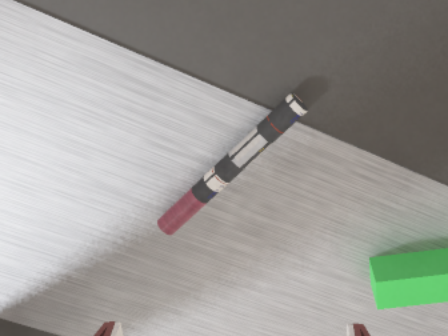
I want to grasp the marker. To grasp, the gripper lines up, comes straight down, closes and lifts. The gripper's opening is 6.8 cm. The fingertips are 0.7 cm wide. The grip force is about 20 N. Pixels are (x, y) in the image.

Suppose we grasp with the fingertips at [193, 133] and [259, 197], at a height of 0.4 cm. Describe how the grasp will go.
It's held firmly, and lifts cleanly.
